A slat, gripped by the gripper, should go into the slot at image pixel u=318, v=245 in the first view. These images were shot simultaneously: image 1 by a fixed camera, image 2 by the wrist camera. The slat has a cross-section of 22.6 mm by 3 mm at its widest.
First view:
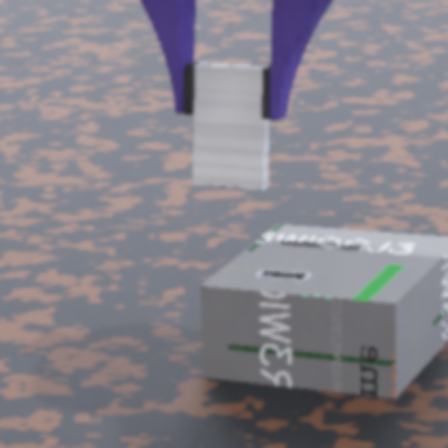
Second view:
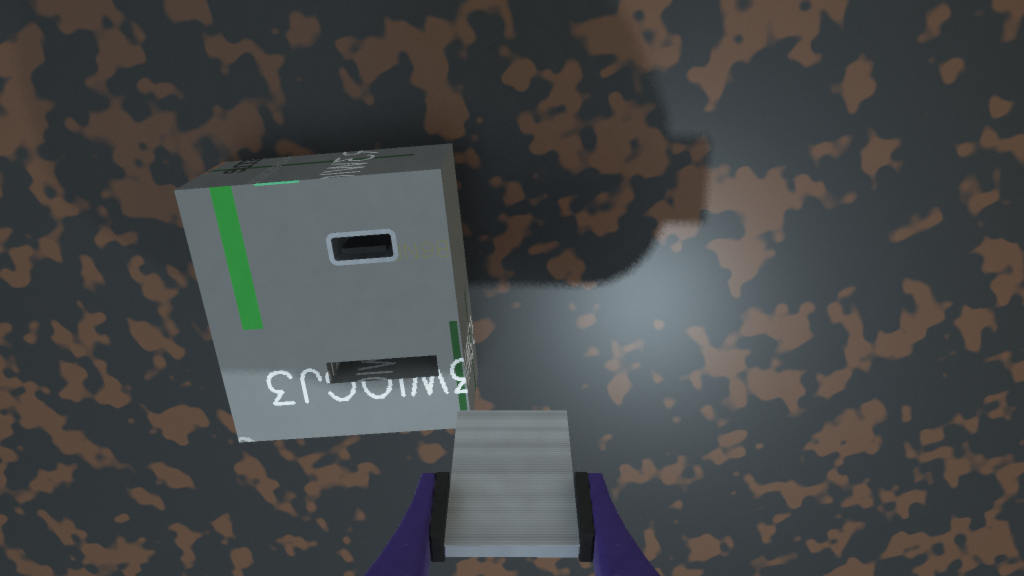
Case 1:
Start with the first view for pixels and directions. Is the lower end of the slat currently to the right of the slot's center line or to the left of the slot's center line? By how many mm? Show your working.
Leading end at (229, 186), slot at (318, 245)
Gap along the axis ≈ 14.1 mm
Pushed straight in, it lands at (230, 232)
Its miss has a component of 87.4 px to the left
Scale that way ≈ 3.48 px/mm
Offset = 87.4 / 3.48 = 25.1 mm
=> left, 25.1 mm
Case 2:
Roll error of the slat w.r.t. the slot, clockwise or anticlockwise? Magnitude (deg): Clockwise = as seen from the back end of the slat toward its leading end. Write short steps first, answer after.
Across its leading end, its midline runs from (195, 183) to (264, 189)
Matched to the slot, that would run from (193, 183) to (266, 188)
So it's rolled about 5° clockwise
=> clockwise, 5 degrees
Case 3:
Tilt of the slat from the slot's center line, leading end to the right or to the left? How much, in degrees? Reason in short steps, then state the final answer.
Leading end at (229, 186)
30 mm back along its center line: (232, 83)
If it were straight, that would be at (227, 85)
The difference has a component of 5.2 px to the right
At about 3.49 px/mm, that's 5.2 / 3.49 = 1.5 mm
Its back end leans asin(1.5 / 30) = 3° that way, so its leading end points to the left
=> left, 3 degrees
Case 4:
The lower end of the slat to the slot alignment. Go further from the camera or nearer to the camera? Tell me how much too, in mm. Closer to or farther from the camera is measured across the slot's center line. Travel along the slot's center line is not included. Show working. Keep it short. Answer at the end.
The first view: leading end at (229, 186), slot at (318, 245)
The second view: leading end at (512, 415), slot at (382, 369)
Let g be the gap along the axis, d the offset away from the first view's camera, and s the offset to the right in the first view
s ≈ -25.1 mm
In the first view it looks 17.8 mm out along the axis: 0.96 g + 0.29 d + 0.01 s = 17.8
In the second view it looks 28.4 mm across the axis (right is positive): 0.73 d - 0.69 s = 28.4
Solving: g = 14.2 mm, d = 15.2 mm
=> nearer, 15.2 mm
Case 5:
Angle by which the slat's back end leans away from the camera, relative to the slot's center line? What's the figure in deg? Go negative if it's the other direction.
+8
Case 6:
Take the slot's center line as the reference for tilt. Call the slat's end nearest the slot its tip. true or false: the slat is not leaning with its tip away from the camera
true
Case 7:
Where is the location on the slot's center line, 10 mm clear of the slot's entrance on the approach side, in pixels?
(318, 211)
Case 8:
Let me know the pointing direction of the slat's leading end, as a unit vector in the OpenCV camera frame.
[0.01, 0.97, 0.23]
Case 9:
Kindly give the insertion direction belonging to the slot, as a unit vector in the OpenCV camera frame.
[0.08, 0.94, 0.34]
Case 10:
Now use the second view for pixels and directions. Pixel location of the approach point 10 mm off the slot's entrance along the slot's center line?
(374, 391)
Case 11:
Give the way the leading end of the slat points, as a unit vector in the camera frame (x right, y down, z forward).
[0.00, -0.50, 0.87]
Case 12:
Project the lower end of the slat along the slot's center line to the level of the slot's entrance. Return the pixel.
(512, 382)
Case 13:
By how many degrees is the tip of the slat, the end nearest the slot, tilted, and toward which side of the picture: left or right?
2° to the left
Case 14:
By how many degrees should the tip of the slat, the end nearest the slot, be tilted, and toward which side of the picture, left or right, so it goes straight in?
2° to the right
